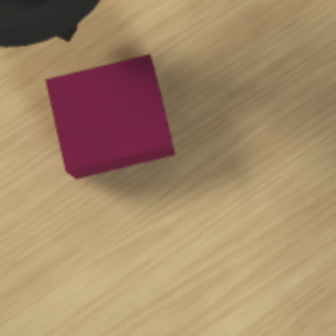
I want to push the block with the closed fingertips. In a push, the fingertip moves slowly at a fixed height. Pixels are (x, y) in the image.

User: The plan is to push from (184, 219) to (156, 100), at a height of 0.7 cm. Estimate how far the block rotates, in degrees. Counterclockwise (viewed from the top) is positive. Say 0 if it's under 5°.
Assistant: 45
